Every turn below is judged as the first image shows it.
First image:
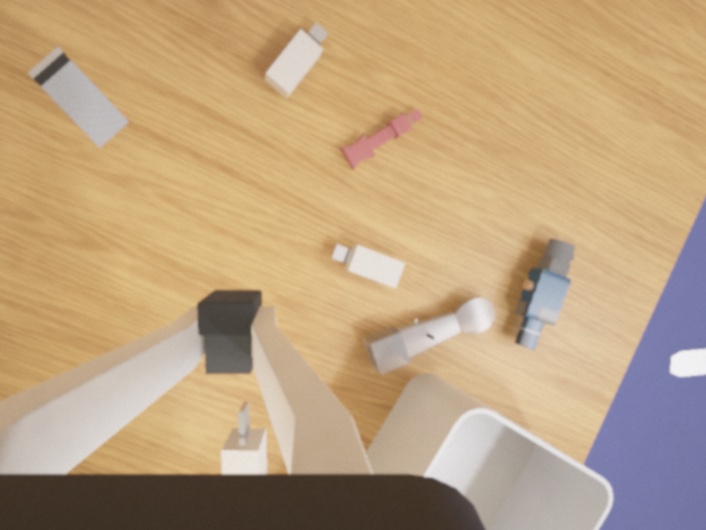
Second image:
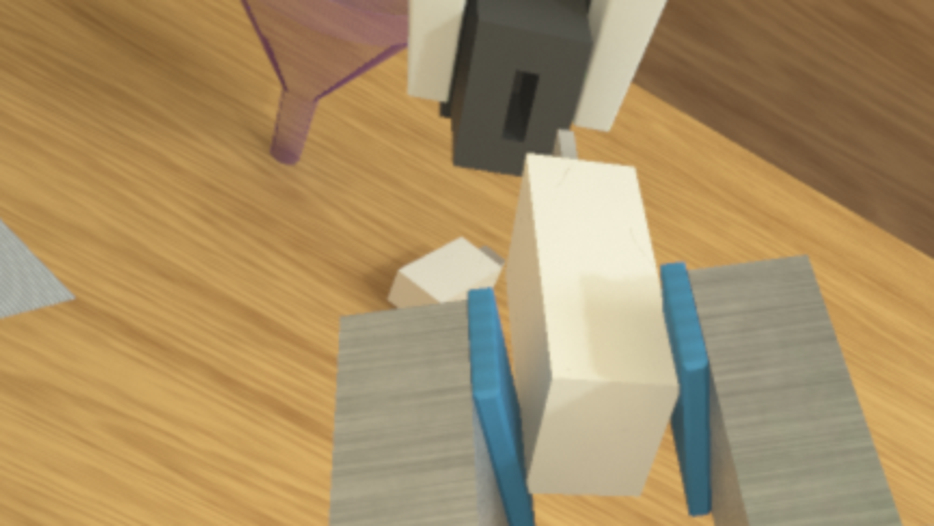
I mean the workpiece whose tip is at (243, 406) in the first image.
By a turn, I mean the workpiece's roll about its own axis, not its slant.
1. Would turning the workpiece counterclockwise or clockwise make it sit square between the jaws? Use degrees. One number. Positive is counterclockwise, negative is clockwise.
-17
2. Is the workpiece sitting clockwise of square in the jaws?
no
